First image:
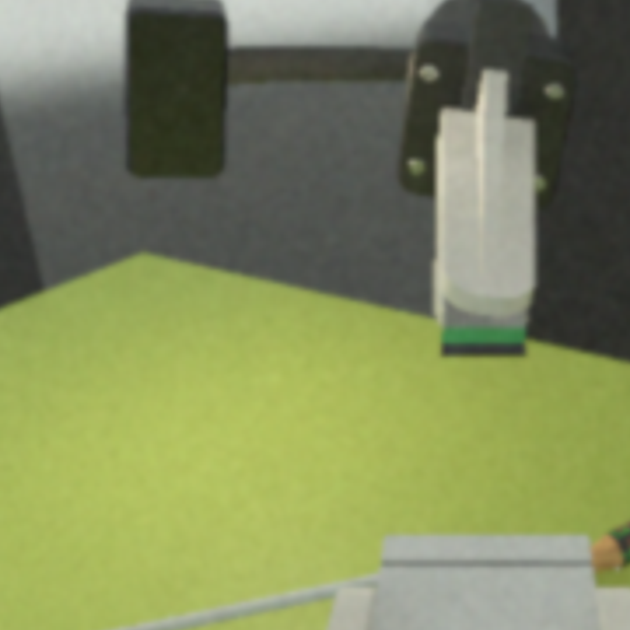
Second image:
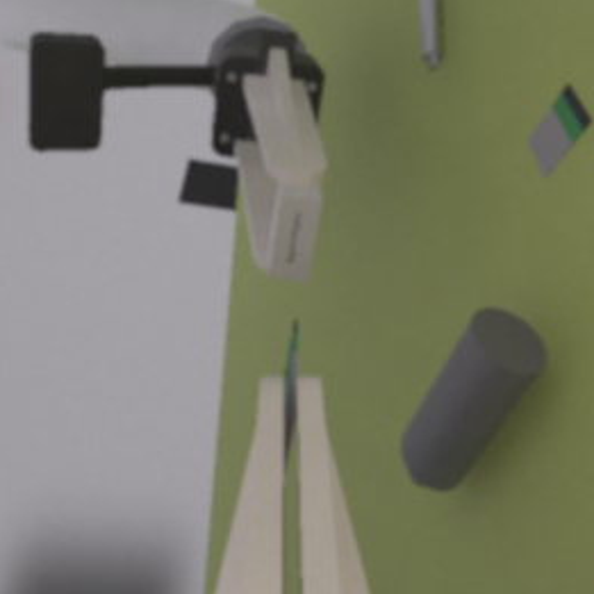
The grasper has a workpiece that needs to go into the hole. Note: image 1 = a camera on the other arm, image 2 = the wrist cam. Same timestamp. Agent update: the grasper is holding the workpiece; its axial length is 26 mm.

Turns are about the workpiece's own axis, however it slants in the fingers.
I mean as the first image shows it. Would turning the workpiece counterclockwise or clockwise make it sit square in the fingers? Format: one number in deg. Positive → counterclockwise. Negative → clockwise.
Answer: -9

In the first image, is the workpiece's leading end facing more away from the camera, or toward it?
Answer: toward
